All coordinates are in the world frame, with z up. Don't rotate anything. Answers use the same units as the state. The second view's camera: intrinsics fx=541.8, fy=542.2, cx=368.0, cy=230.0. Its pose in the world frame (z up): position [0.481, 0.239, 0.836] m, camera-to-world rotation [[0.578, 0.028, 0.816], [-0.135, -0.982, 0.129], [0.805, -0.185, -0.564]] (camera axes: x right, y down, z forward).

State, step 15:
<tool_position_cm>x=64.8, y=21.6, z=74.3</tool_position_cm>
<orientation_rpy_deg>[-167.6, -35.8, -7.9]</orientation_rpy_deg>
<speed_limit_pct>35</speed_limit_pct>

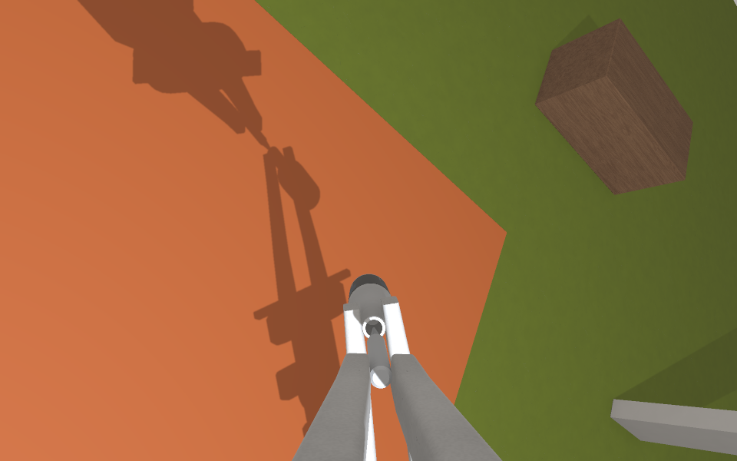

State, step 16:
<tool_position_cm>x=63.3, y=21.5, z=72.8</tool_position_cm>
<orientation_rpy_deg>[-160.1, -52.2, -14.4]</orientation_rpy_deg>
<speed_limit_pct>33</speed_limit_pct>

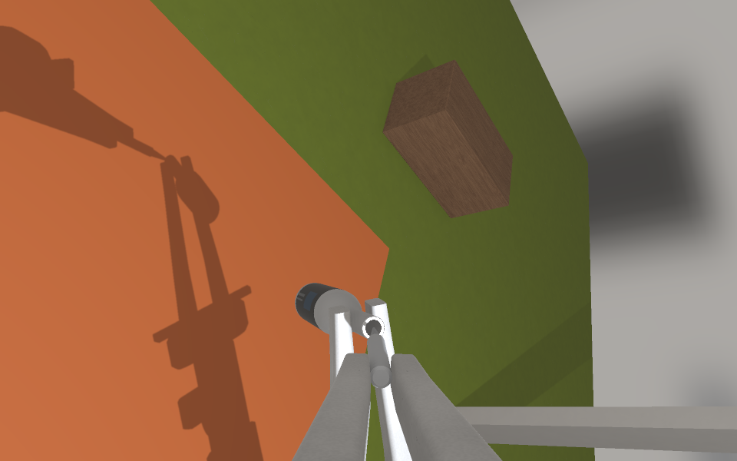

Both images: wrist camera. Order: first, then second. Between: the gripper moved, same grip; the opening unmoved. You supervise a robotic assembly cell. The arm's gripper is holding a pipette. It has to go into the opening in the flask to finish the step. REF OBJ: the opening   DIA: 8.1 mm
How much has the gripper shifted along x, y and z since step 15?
x=-1.5, y=-0.1, z=-1.5
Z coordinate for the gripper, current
72.8
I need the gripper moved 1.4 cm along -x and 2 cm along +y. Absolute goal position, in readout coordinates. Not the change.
x=61.9, y=23.5, z=72.8
